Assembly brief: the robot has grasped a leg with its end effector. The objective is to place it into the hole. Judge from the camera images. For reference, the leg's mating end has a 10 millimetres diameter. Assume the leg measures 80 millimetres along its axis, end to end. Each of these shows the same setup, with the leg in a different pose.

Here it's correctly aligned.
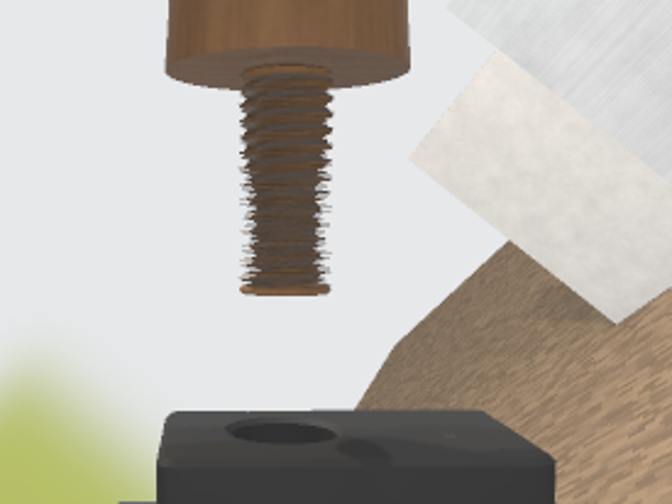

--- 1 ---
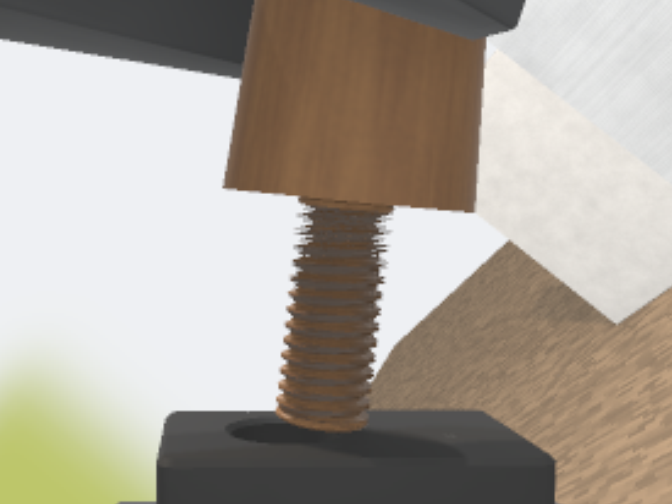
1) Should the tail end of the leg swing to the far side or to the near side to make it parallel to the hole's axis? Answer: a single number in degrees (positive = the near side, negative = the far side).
-2
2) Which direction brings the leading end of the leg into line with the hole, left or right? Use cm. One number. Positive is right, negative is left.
-0.4
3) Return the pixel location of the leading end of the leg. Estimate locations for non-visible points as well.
[320, 419]
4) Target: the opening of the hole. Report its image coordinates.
[283, 429]
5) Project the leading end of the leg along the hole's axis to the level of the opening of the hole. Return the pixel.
[320, 434]

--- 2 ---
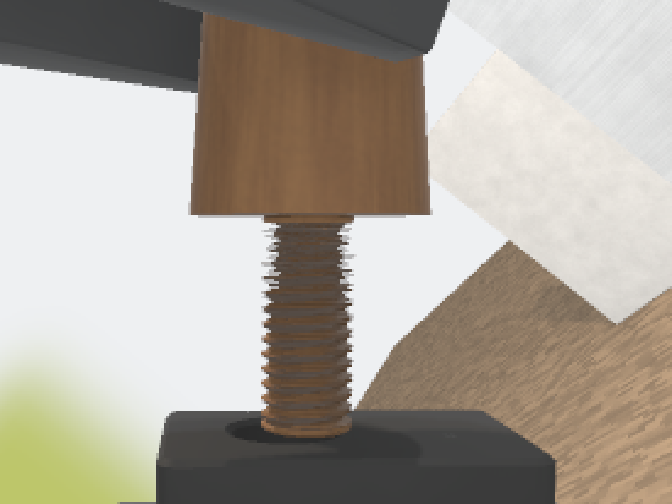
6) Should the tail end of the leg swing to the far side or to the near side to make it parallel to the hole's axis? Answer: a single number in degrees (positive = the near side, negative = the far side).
0
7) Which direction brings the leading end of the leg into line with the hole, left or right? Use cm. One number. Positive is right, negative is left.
-0.2
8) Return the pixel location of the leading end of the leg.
[306, 427]
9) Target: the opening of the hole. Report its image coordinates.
[283, 429]
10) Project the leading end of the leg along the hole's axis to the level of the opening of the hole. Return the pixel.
[306, 429]

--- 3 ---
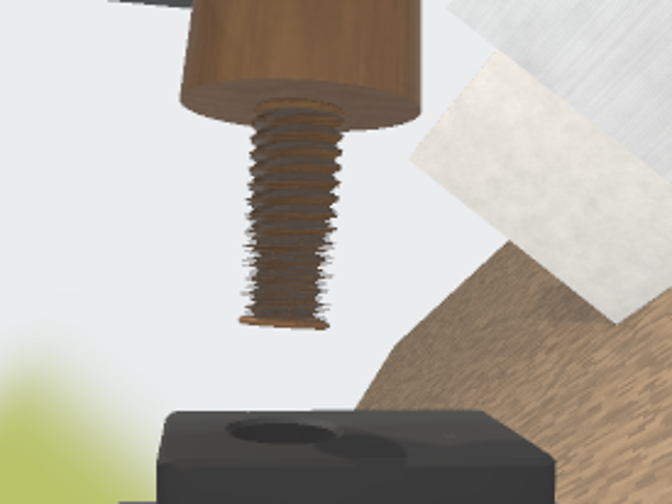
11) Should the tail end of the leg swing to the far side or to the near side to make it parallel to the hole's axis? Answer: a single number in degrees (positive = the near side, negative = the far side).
4
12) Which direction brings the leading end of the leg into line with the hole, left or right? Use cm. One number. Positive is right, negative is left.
0.0
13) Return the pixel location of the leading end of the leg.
[283, 326]
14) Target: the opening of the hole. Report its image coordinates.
[283, 429]
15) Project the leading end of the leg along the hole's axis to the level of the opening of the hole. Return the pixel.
[282, 431]

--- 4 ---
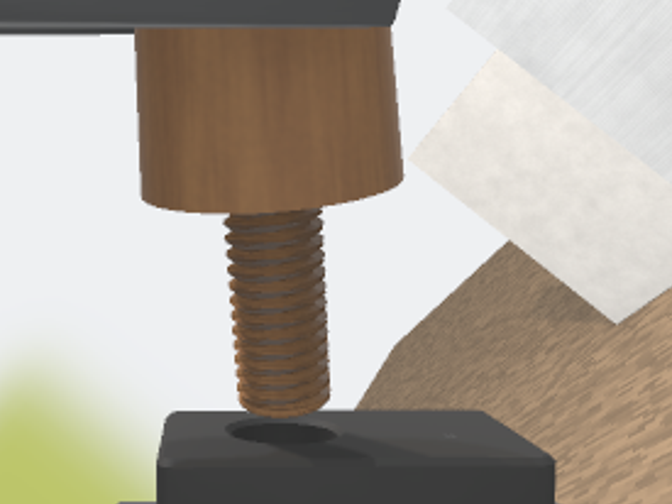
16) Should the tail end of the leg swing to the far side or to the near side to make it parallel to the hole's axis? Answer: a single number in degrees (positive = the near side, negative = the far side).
-14
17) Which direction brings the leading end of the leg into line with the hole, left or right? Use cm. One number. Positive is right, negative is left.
0.0
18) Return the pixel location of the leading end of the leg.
[284, 398]
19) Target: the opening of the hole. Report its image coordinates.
[283, 429]
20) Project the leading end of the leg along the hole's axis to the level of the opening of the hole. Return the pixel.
[284, 433]

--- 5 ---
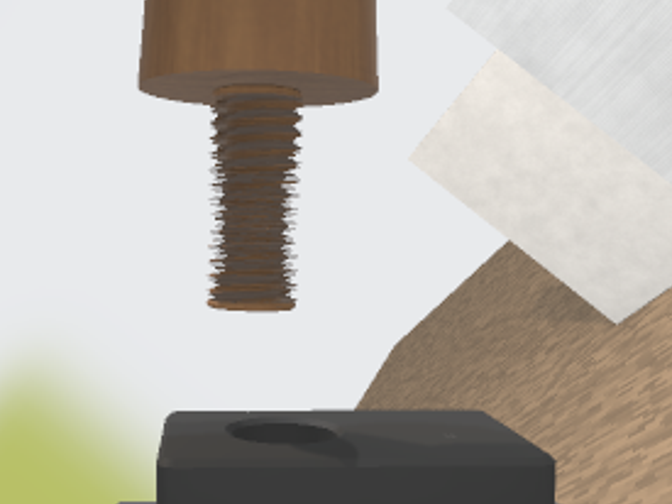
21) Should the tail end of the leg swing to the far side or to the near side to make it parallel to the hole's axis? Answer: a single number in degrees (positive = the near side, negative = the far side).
0
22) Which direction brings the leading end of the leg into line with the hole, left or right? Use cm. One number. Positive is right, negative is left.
0.4
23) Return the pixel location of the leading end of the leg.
[251, 307]
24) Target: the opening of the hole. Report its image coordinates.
[283, 429]
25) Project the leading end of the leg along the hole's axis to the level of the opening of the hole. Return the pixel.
[250, 426]

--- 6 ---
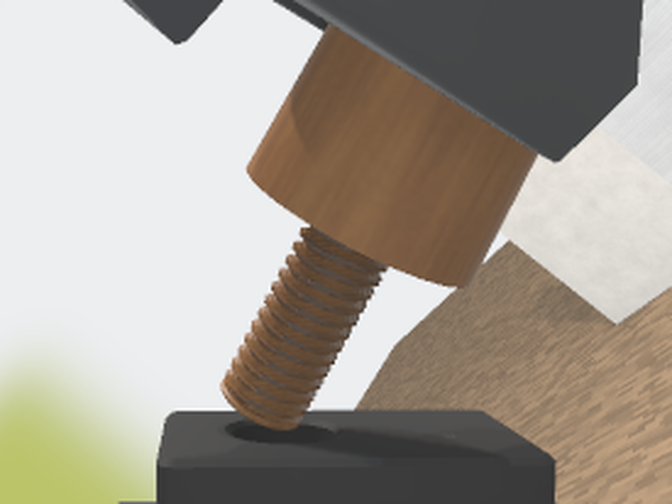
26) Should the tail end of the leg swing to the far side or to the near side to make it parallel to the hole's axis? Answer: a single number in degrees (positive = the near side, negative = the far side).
-15
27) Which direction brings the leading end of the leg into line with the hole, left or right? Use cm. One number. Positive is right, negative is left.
0.3
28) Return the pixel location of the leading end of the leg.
[259, 404]
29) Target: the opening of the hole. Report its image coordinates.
[283, 429]
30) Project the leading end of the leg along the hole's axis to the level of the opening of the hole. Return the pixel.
[259, 426]

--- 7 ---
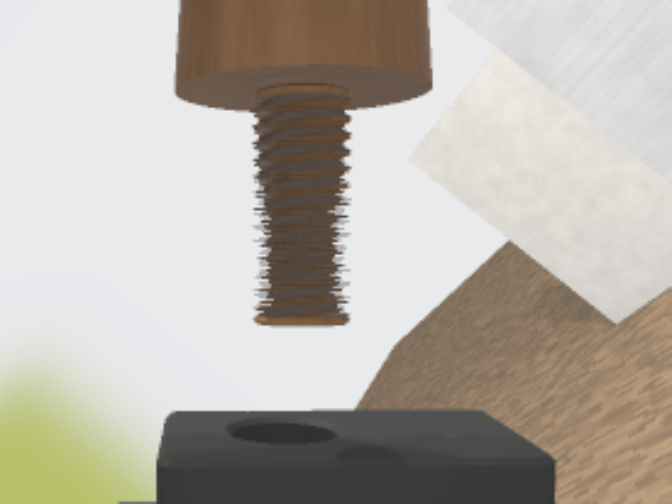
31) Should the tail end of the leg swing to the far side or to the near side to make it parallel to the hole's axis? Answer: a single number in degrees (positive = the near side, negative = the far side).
2
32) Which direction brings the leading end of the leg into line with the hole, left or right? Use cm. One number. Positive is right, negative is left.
-0.2
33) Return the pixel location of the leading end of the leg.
[301, 323]
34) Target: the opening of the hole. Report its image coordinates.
[283, 429]
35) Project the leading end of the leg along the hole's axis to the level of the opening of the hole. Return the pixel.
[300, 440]
